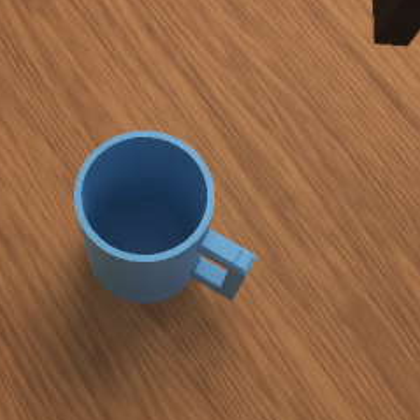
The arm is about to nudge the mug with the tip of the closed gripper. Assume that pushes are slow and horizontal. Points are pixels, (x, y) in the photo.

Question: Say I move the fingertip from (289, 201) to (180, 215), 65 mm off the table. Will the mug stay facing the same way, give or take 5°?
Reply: Yes.
